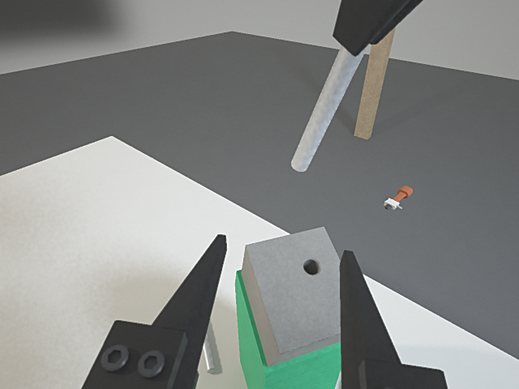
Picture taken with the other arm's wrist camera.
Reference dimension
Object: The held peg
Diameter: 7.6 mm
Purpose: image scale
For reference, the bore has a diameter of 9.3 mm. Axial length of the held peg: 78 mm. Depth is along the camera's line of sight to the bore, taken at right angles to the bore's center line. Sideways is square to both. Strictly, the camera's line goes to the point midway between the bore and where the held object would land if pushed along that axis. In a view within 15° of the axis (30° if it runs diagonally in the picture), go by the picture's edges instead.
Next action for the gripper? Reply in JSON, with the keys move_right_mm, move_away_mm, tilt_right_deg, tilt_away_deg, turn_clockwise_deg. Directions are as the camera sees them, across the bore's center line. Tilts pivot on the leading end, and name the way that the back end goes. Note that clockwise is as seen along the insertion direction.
{"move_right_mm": 25.7, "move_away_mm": -12.3, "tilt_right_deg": -5, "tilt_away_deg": -6, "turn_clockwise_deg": 0}
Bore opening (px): (311, 266)
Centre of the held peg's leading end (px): (298, 166)
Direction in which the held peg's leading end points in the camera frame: [-0.23, 0.62, 0.75]
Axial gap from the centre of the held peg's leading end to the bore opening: 58.9 mm
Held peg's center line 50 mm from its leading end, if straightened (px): (330, 65)
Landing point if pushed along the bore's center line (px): (278, 230)
